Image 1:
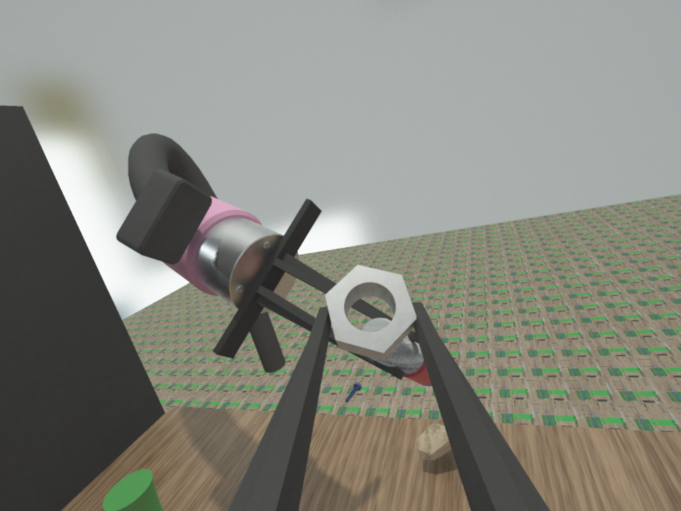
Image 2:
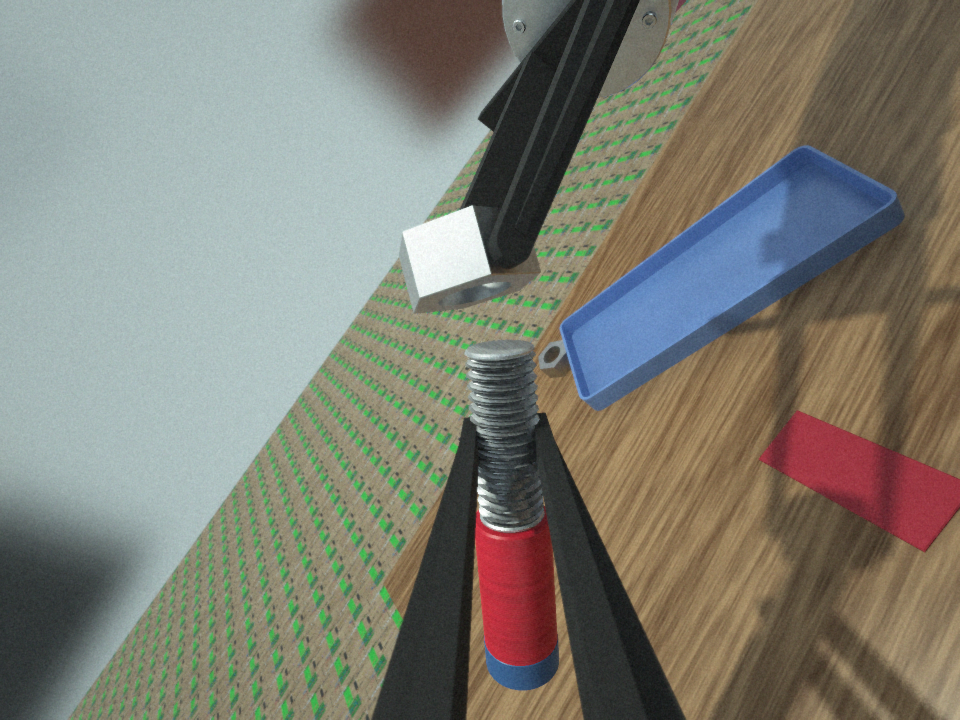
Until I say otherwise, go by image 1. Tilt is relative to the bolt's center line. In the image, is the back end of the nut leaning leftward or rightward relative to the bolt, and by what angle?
Rightward, 20°
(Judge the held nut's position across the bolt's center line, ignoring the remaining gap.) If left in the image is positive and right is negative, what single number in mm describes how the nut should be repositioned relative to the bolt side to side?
+2.1 mm
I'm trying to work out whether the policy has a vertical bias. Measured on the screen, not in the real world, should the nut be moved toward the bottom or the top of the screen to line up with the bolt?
Bottom
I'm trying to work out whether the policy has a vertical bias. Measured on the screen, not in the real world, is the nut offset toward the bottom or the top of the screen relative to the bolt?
Top
